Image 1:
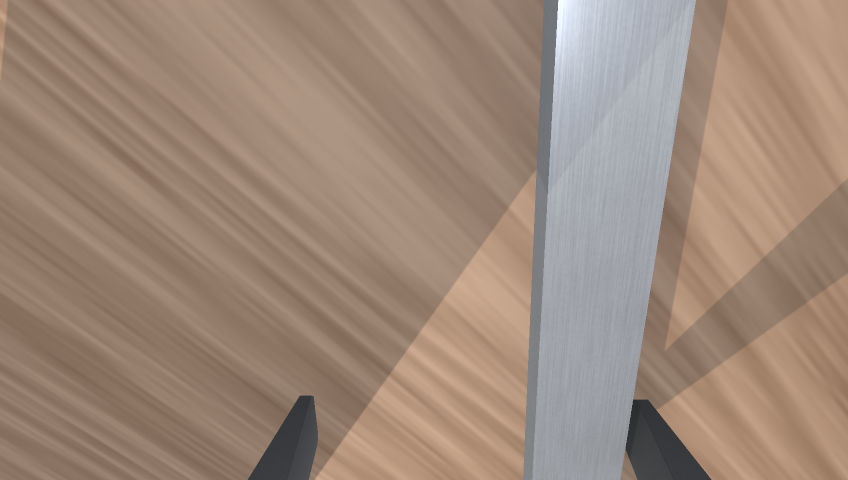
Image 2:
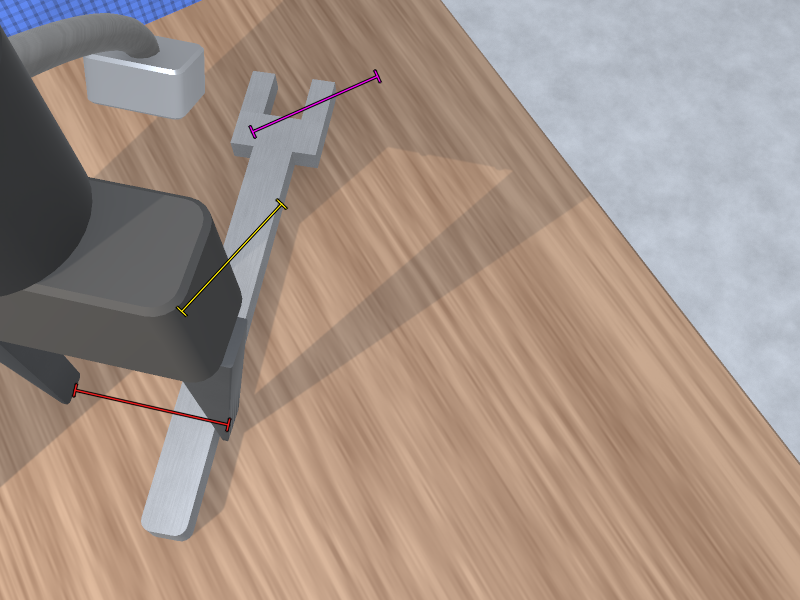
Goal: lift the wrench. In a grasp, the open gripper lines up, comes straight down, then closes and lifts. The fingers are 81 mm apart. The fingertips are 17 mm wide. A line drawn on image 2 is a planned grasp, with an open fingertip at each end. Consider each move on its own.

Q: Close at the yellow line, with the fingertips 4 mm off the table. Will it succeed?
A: No.

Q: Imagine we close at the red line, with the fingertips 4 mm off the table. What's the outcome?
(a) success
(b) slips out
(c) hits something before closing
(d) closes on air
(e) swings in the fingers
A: e
